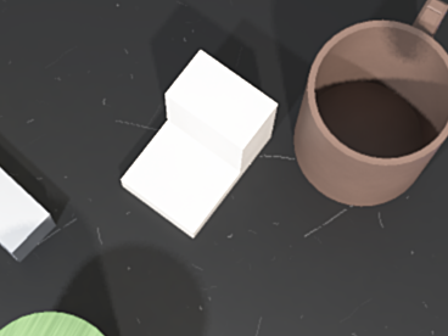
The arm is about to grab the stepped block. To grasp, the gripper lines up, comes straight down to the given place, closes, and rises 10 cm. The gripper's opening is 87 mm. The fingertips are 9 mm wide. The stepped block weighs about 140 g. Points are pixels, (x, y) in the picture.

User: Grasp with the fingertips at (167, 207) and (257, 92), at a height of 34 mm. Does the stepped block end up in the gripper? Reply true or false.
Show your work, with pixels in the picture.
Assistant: Way in: clear.
The fingers overlap it by 32 mm from their tips.
Width at the pads: 32 mm
Once gripped, the pads press on it head-on.
Weight: about 140 g
Center of mass: (210, 132), 14 mm horizontally from the middle of where it's gripped
The pads can hold that.
Answer: true
